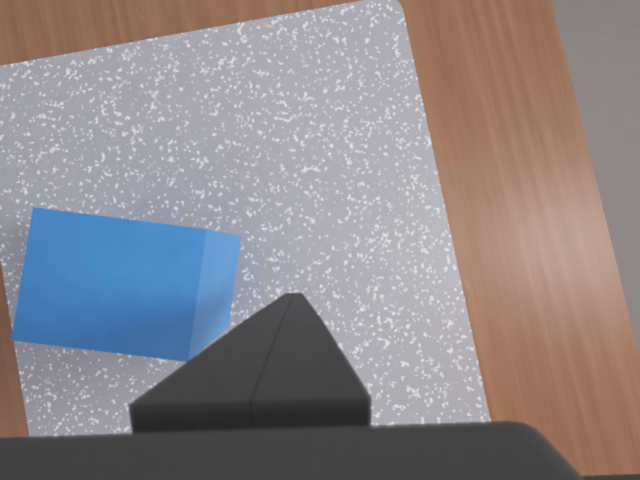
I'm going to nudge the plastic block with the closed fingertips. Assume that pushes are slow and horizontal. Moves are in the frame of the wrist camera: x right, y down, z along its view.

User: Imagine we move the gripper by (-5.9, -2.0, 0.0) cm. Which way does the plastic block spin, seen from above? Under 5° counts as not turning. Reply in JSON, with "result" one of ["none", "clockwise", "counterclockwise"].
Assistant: {"result": "counterclockwise"}
